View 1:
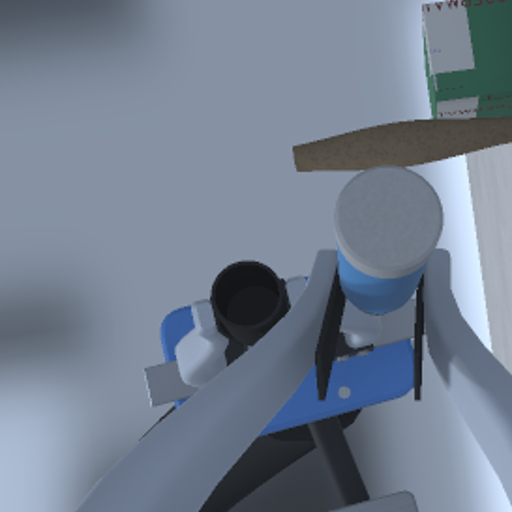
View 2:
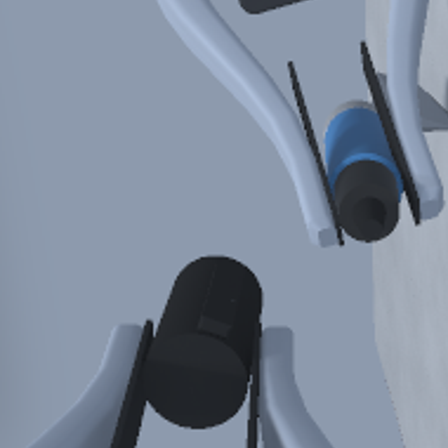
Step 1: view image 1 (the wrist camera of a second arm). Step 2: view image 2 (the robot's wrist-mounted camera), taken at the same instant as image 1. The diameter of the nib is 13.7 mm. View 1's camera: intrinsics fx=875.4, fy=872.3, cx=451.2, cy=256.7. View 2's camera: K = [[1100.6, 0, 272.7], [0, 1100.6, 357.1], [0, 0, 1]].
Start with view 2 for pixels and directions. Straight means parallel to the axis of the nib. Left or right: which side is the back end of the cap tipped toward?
Left
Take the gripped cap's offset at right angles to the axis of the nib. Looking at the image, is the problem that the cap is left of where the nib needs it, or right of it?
It's left of it.
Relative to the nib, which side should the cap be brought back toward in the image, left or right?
Right
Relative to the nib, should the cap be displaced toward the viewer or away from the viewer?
Toward the viewer
